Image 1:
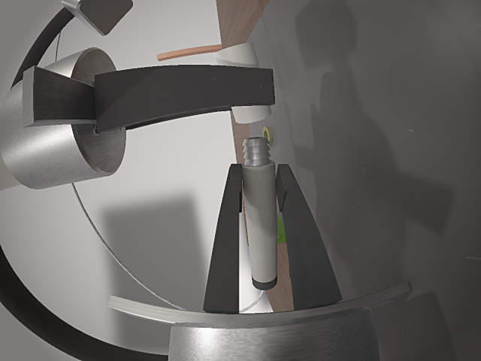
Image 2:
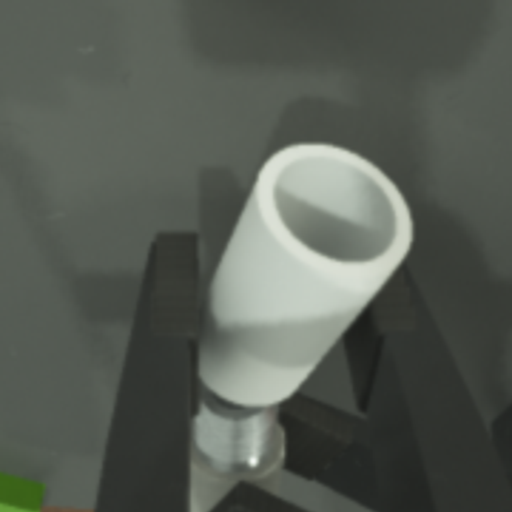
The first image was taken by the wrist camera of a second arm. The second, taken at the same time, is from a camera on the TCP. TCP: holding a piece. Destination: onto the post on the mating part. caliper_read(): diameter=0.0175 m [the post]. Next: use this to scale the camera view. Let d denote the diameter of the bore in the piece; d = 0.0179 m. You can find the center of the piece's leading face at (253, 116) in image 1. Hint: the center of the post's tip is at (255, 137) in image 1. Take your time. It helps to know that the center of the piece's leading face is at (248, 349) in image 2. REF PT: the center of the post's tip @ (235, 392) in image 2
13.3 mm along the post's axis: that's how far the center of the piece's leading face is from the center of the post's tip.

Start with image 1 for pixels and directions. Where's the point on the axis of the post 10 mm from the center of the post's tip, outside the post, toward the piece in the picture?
(254, 122)
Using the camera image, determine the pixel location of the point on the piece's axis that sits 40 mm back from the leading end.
(234, 52)
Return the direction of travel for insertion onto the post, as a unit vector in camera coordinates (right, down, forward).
[0.10, 0.95, 0.30]
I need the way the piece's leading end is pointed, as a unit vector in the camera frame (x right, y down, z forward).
[0.28, 0.79, 0.55]
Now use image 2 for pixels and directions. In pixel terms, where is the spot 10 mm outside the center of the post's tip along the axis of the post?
(236, 358)
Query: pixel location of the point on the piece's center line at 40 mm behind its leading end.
(329, 219)
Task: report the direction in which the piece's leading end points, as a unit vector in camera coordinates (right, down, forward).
[-0.22, 0.52, 0.83]
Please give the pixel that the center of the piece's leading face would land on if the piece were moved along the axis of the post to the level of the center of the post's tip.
(246, 395)
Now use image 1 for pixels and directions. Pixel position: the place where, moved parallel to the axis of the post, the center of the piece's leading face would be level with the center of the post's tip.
(255, 138)
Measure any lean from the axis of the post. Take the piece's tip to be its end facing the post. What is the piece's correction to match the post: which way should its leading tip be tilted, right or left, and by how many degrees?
Left, 9 degrees
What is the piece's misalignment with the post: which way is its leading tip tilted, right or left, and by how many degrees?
Right, 9 degrees
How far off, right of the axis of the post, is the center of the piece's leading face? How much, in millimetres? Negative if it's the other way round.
-0.1
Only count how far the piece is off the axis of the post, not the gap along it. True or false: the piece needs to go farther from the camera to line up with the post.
True
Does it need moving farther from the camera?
Yes.
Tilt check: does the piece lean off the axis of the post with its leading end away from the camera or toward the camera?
away
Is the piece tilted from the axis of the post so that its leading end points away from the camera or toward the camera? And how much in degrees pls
away, 18 deg
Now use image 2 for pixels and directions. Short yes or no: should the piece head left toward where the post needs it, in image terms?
Yes
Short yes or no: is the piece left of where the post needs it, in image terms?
No
